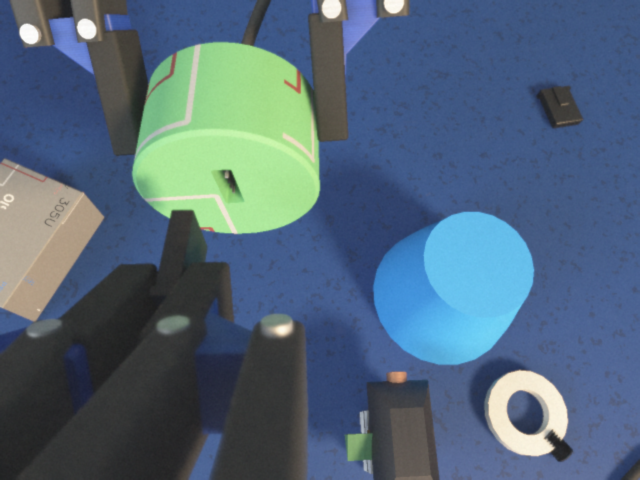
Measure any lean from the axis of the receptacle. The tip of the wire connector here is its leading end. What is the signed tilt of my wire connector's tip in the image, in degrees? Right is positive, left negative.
3°
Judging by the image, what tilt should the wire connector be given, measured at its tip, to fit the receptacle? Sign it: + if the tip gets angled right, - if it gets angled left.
-3°
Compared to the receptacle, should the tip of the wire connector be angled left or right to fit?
Left.
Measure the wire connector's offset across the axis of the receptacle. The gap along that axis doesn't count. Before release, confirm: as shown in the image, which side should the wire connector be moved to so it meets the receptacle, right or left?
Right
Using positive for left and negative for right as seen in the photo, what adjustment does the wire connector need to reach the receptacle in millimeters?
-8.1 mm
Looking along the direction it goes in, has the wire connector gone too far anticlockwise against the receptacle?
No
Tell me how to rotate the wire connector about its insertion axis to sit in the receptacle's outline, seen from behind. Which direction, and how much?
Counterclockwise, 4 degrees
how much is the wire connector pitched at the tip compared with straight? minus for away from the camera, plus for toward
-5°
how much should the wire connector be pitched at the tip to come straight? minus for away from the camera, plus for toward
+5°
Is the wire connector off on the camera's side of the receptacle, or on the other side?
the camera's side
